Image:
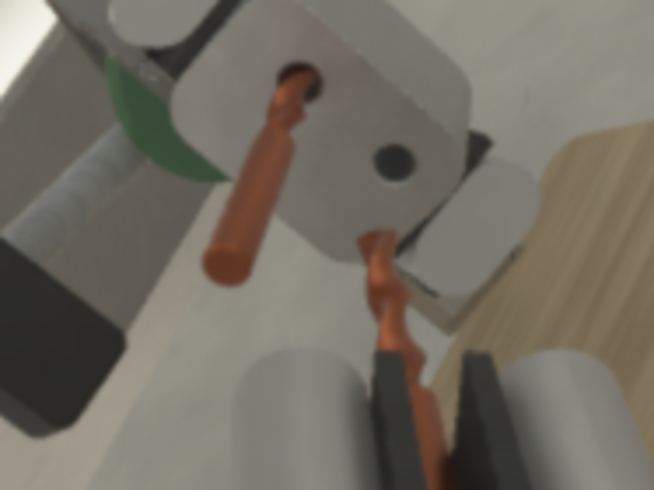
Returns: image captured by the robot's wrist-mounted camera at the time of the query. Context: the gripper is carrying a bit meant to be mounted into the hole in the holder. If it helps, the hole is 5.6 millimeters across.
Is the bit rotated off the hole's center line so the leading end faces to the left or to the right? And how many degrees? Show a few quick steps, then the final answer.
Leading end at (378, 237)
20 mm back along its center line: (395, 324)
If it were straight, that would be at (359, 329)
The difference has a component of 34.5 px to the right
At about 9.39 px/mm, that's 34.5 / 9.39 = 3.7 mm
Its tail end leans asin(3.7 / 20) = 11° that way, so its leading end points to the left
Answer: 11 degrees left
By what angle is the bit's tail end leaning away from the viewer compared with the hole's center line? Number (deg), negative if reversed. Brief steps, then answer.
Leading end at (378, 237)
20 mm back along its center line: (395, 324)
If it were straight, that would be at (359, 329)
The difference has a component of 10.2 px toward the viewer
At about 7.76 px/mm, that's 10.2 / 7.76 = 1.3 mm
Its tail end leans asin(1.3 / 20) = 4° that way, so its leading end points away from the viewer
Answer: -4
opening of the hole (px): (394, 165)
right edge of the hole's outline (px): (415, 169)
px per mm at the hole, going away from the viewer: 6.7
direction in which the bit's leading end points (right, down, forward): [-0.02, -0.50, 0.86]
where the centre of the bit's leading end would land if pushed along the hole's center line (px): (394, 164)
